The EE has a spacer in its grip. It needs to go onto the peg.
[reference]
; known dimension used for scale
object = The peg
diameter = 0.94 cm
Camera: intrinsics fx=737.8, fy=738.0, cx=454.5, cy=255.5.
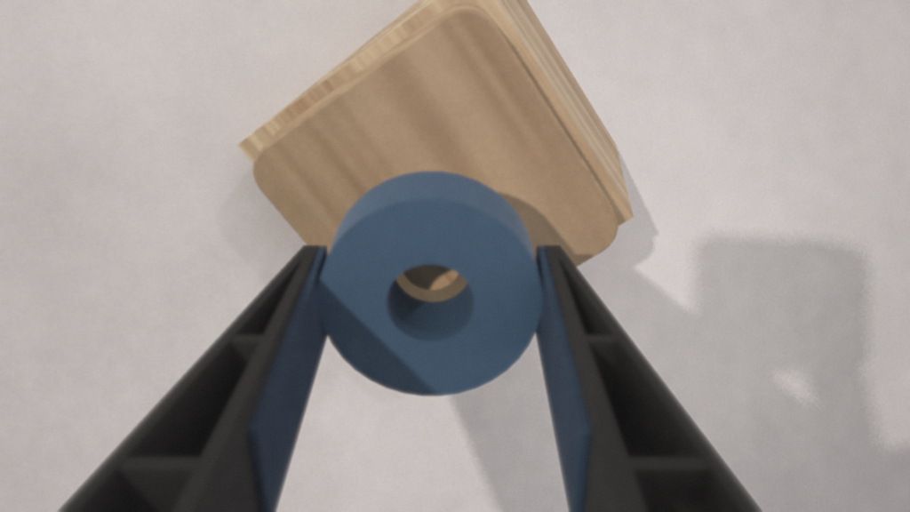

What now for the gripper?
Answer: It's lined up and straight, so push it straight on.
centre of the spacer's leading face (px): [432, 266]
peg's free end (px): [430, 263]
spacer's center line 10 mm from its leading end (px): [430, 296]
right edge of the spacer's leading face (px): [532, 273]
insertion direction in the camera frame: [0.00, -0.42, 0.91]
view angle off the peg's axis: 25.5°
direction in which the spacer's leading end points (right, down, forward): [0.00, -0.42, 0.91]
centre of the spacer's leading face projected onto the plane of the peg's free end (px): [432, 266]
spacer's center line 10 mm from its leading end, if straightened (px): [430, 296]
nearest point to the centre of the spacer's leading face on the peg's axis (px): [430, 263]
